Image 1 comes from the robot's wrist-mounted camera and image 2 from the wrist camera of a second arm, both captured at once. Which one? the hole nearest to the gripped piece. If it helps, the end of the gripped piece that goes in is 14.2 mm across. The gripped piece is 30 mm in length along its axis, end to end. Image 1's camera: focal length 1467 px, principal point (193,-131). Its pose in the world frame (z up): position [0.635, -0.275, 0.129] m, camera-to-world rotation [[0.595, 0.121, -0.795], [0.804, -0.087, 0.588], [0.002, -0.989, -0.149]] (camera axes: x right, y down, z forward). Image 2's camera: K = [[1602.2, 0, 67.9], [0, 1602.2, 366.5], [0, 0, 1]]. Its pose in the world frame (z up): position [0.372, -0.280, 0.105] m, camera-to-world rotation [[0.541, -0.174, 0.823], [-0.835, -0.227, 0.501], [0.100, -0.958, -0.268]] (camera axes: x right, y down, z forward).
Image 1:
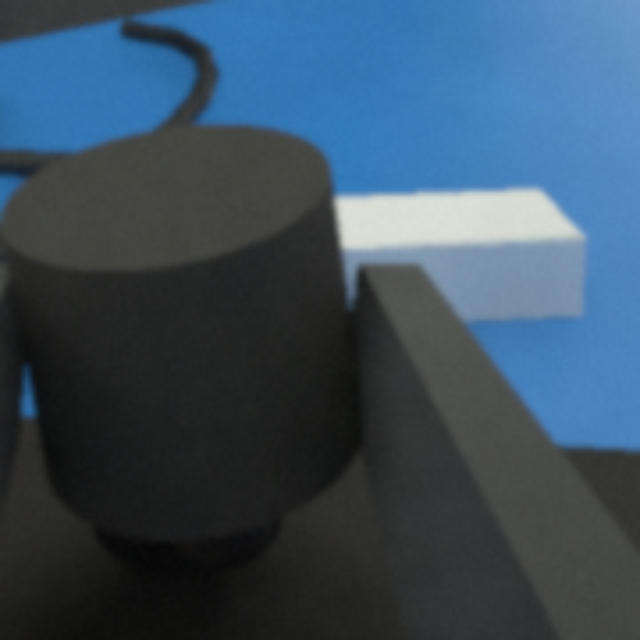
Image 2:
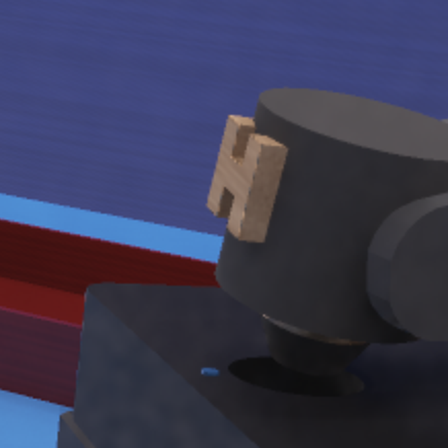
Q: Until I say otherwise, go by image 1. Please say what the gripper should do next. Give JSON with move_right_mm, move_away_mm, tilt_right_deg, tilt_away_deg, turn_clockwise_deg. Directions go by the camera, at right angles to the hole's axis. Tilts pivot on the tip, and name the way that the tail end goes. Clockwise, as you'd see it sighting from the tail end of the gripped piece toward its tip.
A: {"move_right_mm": -2.8, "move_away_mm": 2.7, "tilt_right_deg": 9, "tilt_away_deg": 3, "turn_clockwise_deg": 0}
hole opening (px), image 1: (186,516)
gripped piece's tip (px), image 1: (219,523)
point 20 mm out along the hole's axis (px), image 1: (187,293)
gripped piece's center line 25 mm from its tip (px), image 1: (174,245)
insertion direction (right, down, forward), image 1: [0.00, 0.99, 0.15]
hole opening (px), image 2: (296,376)
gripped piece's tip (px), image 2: (305,360)
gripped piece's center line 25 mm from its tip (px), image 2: (361,163)
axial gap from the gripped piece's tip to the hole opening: 1.1 mm
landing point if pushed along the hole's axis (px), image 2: (304,369)
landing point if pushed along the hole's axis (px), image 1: (219,535)
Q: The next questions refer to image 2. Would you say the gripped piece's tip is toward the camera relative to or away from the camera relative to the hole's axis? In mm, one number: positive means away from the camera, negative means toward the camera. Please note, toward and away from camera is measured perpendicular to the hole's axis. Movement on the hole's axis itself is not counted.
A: +3.7
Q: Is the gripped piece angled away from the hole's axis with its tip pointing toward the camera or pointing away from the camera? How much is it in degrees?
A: away, 6.1°
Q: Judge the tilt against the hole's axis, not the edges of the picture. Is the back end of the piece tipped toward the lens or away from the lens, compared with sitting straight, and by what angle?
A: Toward the lens, 6.1°
